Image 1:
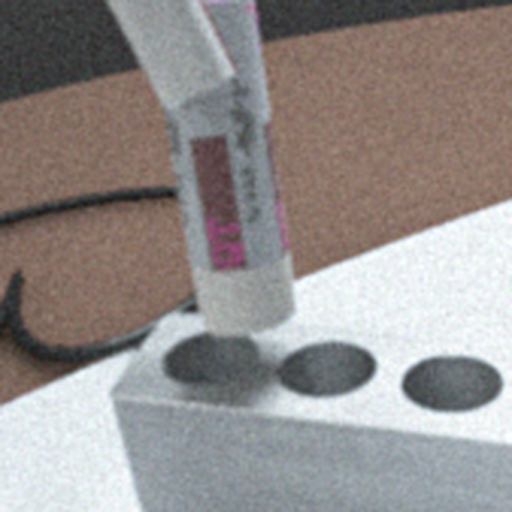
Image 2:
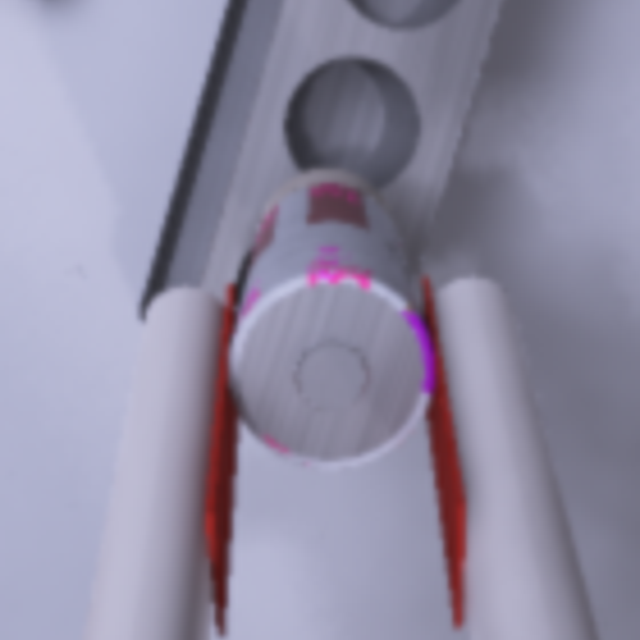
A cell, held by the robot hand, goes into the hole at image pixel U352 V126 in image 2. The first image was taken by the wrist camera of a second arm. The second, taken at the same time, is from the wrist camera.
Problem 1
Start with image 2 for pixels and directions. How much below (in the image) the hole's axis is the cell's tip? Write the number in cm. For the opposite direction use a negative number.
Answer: +1.59

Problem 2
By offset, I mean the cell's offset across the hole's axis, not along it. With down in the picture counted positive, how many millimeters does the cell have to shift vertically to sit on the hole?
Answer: -15.9 mm

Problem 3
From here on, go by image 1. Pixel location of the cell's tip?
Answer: [250, 318]

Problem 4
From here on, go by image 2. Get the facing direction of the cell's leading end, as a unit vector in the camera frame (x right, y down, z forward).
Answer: [-0.01, -0.23, 0.97]

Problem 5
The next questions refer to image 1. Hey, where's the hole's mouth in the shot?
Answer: [327, 368]

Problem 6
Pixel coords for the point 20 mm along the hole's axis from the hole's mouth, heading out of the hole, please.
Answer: [319, 290]

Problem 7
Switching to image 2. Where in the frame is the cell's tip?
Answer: [327, 235]

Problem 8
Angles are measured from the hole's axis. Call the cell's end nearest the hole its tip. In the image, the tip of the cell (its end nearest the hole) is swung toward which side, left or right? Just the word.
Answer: right

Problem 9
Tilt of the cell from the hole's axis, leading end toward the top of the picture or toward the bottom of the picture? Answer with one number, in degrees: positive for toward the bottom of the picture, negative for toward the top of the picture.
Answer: -3

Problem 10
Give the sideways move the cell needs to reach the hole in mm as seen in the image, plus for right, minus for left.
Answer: +6.3 mm

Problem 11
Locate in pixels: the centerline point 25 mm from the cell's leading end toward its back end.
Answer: [328, 272]

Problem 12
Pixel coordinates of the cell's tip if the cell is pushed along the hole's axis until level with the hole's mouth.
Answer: [314, 225]

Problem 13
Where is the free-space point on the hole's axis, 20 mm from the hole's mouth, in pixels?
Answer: [381, 136]

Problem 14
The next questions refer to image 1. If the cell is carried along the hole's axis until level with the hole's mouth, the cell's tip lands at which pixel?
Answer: [256, 357]

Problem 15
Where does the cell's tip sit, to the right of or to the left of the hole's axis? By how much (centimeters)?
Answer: 1.52 cm left

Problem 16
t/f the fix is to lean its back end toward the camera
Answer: true
